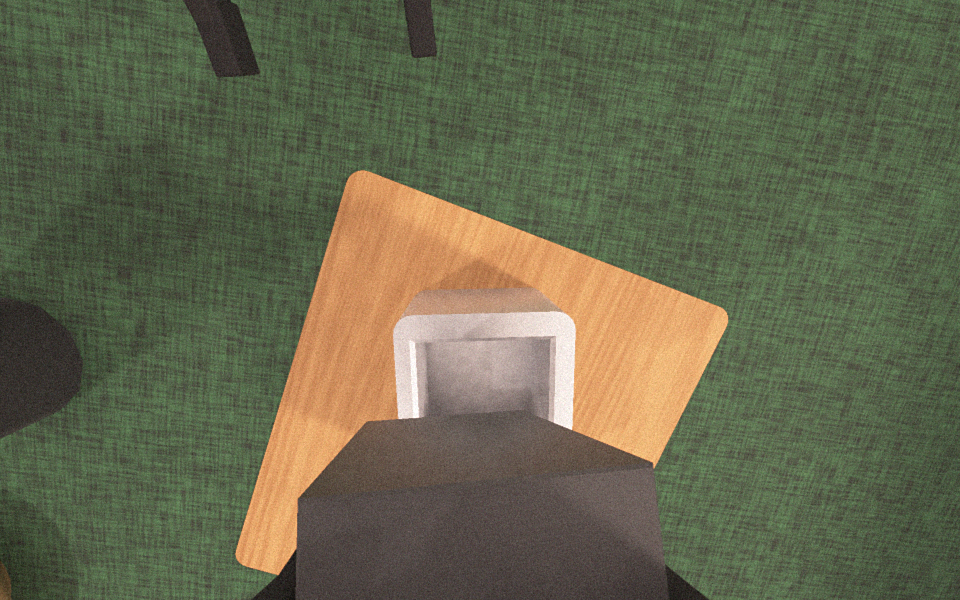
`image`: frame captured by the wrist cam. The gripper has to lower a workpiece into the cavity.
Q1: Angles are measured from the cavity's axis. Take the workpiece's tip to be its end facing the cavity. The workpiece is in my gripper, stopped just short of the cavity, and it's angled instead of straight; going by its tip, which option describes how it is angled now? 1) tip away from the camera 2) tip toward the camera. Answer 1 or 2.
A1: 1
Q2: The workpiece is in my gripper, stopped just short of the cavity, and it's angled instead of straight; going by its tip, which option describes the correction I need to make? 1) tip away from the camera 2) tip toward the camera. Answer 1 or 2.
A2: 2
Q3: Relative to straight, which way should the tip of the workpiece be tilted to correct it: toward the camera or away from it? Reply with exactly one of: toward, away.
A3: toward
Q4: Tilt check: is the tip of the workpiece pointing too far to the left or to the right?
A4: left
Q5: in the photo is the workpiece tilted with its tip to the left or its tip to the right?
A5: left
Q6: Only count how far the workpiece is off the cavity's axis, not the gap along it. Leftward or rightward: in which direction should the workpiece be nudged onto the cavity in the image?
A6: Rightward
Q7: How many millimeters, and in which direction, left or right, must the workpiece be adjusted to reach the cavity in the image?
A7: 14.1 mm, right
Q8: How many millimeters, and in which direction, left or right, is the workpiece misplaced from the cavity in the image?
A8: 14.1 mm, left
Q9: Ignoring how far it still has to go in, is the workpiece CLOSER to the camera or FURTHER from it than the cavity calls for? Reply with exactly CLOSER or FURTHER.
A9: FURTHER
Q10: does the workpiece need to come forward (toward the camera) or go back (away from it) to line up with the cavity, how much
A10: forward, 12.0 mm
